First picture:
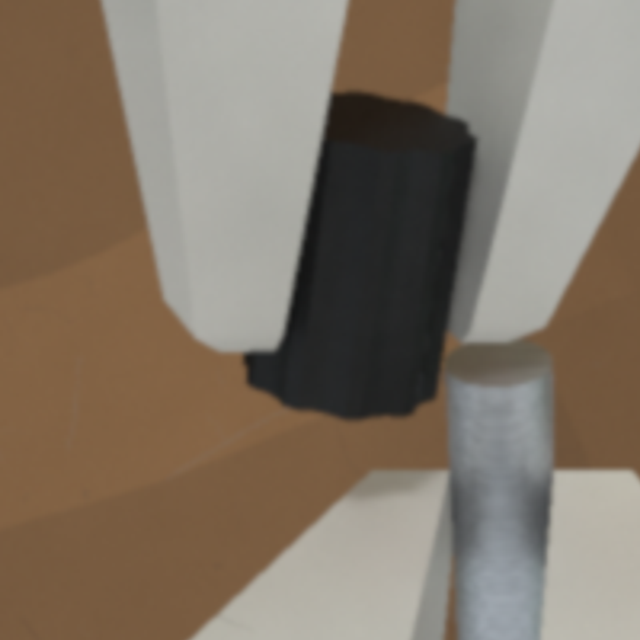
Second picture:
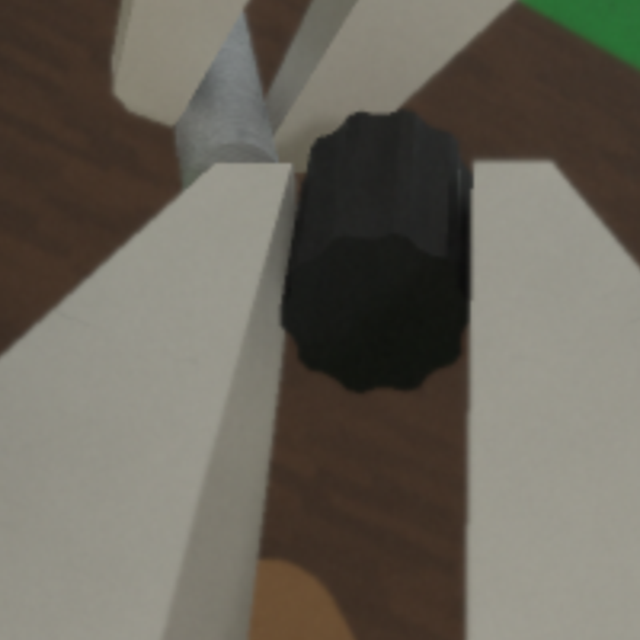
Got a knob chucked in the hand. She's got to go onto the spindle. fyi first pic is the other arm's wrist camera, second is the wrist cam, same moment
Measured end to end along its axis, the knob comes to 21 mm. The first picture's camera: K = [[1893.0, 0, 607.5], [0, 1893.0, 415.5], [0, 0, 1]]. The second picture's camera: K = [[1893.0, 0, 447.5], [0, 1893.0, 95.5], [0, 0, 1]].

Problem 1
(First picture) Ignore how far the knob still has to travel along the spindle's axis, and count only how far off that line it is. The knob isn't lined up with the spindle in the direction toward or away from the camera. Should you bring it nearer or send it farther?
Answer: Farther
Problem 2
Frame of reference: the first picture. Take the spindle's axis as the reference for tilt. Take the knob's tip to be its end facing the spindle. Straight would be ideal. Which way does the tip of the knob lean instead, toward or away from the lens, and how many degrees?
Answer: Toward the lens, 4°
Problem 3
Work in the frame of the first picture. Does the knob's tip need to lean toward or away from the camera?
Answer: It needs to lean away from the camera.
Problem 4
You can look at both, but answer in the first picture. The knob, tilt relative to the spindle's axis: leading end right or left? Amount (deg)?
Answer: 11° left
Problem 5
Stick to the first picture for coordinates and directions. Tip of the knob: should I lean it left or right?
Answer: Right.
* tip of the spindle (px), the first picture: (498, 362)
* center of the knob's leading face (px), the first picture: (340, 378)
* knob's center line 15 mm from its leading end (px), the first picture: (364, 196)
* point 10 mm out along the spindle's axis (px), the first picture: (495, 249)
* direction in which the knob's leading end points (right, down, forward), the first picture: [-0.18, 0.90, 0.39]
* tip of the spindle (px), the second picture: (233, 186)
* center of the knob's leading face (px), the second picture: (387, 184)
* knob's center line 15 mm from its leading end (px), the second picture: (379, 275)
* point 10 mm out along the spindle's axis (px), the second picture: (244, 244)
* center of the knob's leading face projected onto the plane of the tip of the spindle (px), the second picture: (384, 175)
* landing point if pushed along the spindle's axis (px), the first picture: (341, 398)
